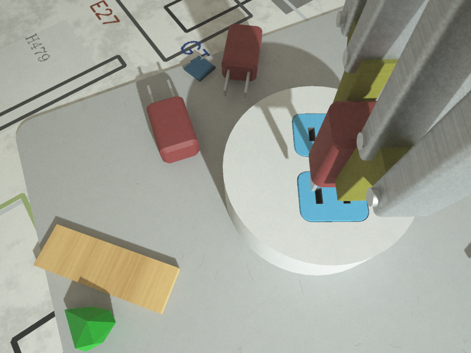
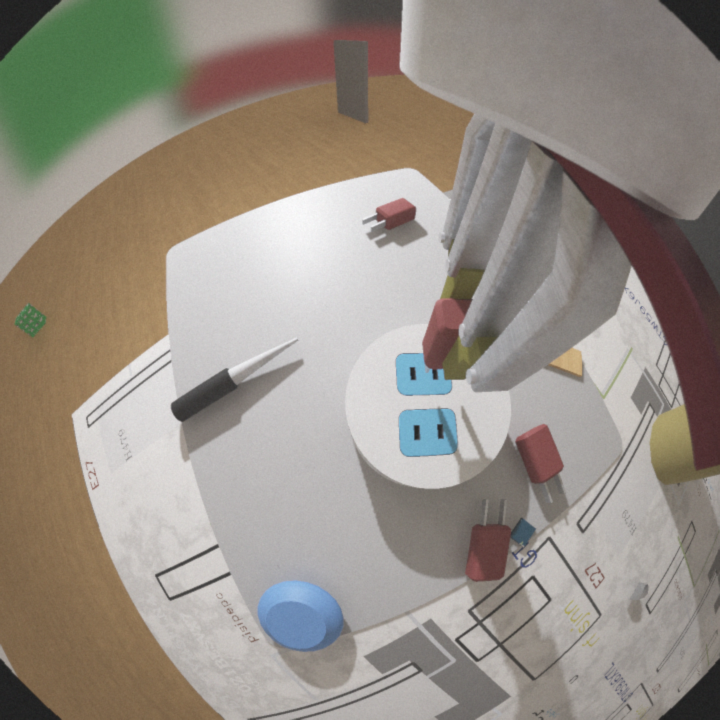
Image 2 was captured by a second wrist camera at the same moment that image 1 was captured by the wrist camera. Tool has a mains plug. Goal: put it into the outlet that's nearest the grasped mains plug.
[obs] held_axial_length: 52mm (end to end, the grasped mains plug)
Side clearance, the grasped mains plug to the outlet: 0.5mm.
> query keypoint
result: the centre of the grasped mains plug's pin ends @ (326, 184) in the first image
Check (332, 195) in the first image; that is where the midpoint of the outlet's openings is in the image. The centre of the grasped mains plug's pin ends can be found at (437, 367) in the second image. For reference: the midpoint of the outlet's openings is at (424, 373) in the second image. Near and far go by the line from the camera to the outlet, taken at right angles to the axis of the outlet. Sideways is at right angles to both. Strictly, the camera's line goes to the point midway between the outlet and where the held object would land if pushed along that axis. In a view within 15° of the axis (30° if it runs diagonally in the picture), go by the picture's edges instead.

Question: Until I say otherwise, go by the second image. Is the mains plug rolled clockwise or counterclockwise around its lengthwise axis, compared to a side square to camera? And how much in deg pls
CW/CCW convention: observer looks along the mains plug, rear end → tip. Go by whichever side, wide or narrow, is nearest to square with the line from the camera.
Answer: counterclockwise, 33°
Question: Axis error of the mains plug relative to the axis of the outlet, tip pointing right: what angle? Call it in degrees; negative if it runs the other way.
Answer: 1
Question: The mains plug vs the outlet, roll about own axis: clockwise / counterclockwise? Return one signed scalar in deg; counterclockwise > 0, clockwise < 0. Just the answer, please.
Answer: 0
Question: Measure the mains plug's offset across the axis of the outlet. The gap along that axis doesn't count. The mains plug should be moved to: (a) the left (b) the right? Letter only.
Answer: a
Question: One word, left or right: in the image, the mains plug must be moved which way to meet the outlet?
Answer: left
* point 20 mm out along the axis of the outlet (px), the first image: (344, 178)
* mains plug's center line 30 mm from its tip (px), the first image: (347, 153)
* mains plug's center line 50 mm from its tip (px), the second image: (465, 316)
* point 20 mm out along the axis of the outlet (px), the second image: (431, 359)
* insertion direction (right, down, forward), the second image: [0.02, 0.40, 0.92]
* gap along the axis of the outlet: 11.1 mm
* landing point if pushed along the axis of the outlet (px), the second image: (433, 374)
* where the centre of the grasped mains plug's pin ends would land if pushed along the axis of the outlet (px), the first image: (320, 193)
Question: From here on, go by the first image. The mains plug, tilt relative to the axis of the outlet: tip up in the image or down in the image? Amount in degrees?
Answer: 0°
